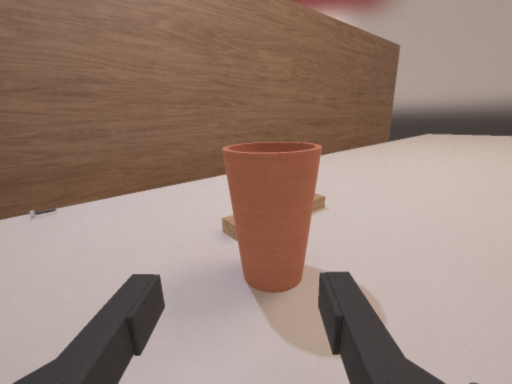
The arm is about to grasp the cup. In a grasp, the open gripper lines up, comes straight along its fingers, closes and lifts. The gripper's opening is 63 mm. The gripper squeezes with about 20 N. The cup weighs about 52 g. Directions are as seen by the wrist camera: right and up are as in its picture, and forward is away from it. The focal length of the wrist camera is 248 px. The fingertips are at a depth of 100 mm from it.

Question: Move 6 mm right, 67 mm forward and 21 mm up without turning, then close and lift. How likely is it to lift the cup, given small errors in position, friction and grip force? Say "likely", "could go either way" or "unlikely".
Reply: unlikely

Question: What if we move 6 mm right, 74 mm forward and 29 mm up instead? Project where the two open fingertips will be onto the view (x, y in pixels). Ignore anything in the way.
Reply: (210, 208) and (299, 206)

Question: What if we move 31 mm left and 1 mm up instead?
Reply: (86, 287) and (240, 285)

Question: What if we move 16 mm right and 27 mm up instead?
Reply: (203, 224) and (359, 221)

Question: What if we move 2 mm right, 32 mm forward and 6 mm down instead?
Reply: (188, 277) and (306, 276)
